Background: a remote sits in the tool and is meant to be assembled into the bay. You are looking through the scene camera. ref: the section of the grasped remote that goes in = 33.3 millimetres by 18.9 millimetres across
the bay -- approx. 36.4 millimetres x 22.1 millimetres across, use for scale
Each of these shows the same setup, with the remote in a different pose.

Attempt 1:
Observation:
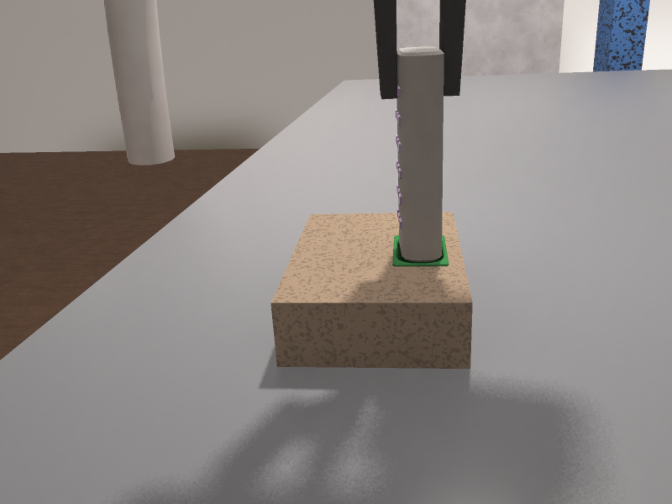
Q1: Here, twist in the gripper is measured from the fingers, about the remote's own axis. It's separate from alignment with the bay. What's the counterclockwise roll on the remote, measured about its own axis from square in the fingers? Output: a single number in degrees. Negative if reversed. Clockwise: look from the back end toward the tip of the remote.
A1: 0

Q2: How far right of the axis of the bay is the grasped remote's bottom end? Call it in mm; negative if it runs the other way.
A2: 0

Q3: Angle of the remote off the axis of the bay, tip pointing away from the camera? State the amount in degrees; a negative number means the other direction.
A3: 0

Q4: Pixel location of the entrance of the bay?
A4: x=419, y=248

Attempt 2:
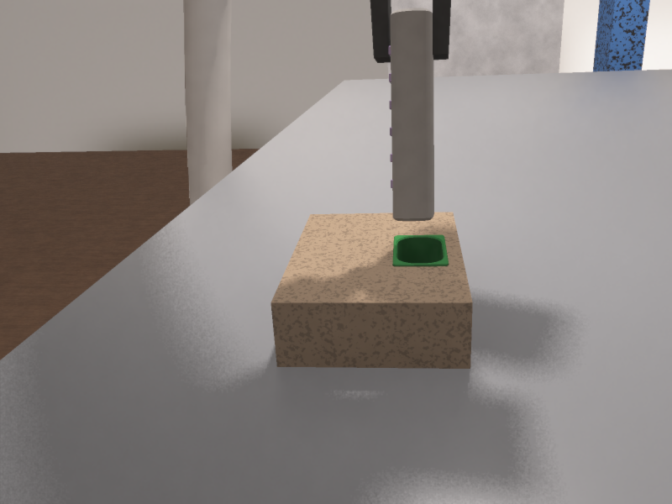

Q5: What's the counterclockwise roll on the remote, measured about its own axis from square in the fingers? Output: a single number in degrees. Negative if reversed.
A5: 0

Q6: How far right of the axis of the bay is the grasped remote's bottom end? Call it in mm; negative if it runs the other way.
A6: -3

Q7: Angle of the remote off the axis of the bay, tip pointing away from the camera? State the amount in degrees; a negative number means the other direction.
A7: -13

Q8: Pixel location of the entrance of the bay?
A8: x=419, y=248

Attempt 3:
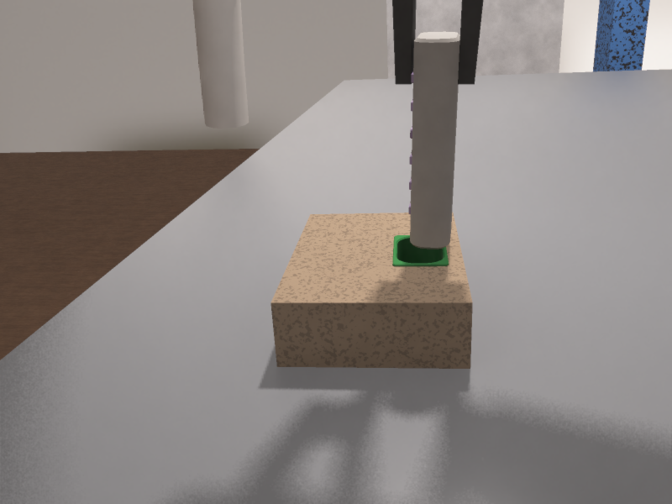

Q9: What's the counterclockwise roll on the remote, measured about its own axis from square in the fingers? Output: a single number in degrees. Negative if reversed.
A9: 0

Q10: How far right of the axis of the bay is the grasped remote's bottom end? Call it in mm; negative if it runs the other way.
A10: 5

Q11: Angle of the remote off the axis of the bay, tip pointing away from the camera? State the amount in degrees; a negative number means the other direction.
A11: 2

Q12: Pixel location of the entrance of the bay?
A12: x=419, y=248

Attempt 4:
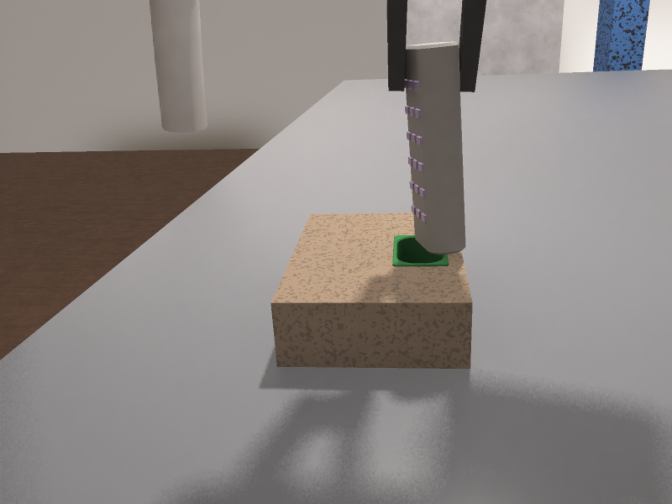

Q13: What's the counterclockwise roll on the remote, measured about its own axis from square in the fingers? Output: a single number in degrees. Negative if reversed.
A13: 16

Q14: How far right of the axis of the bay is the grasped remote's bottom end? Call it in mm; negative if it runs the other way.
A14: 10

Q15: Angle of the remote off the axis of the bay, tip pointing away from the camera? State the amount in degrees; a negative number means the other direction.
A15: -2

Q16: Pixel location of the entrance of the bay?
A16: x=419, y=248

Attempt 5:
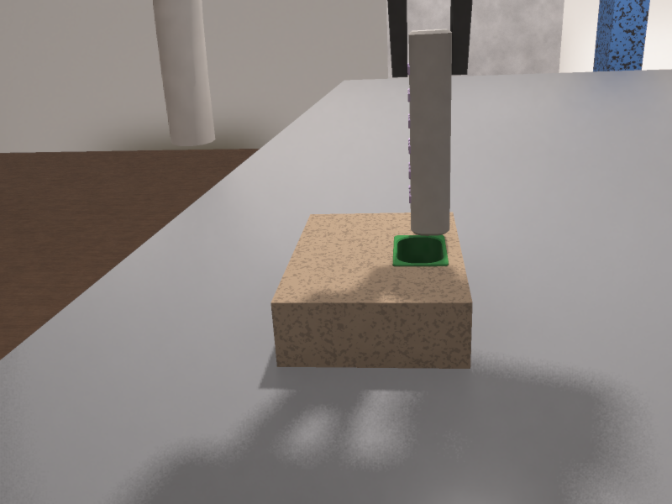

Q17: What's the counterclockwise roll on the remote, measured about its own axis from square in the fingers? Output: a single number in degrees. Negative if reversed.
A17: 0

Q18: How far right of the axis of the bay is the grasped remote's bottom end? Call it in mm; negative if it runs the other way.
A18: 5

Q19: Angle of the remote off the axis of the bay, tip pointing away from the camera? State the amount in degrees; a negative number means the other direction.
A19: -2

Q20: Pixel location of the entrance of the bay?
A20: x=419, y=248

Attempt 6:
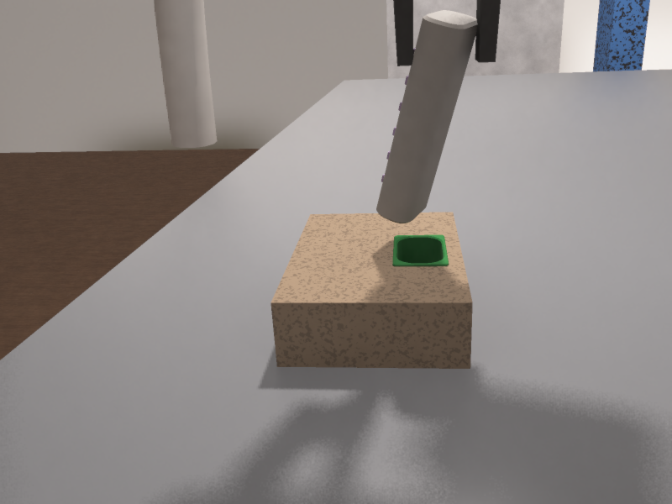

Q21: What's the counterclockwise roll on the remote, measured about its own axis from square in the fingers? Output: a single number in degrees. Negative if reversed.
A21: -23

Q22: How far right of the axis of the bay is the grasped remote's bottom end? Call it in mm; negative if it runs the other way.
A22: -9

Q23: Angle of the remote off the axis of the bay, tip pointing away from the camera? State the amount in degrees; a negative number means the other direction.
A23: 9

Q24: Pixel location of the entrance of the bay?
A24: x=419, y=248

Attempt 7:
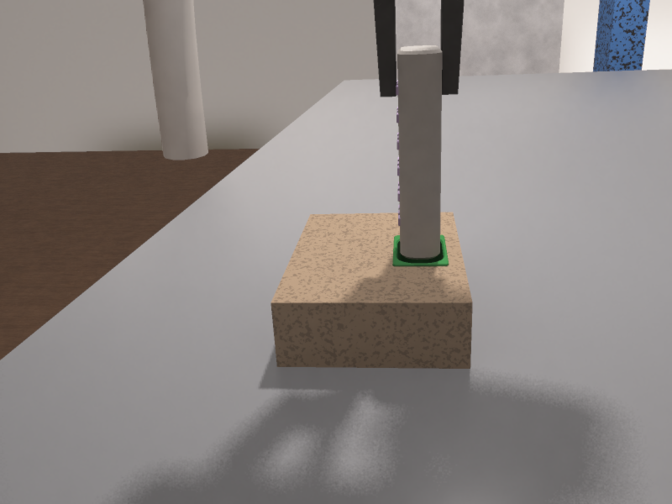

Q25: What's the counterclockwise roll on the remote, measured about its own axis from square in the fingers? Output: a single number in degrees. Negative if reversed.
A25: 0

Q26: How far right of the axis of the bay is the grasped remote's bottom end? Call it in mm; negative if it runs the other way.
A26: 0

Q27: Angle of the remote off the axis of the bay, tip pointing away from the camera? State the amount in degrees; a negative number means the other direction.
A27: 0

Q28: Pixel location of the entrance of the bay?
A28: x=419, y=248

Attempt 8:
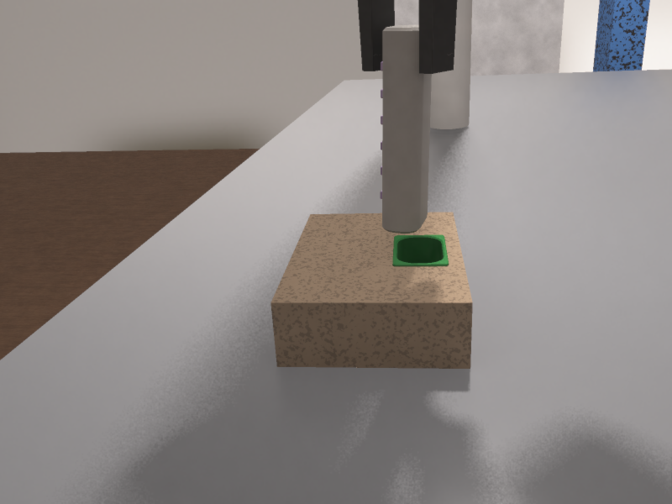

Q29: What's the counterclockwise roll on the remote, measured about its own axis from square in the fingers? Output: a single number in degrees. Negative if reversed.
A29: 26

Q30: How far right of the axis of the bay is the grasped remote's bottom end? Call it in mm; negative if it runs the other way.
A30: -7

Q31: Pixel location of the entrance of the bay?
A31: x=419, y=248
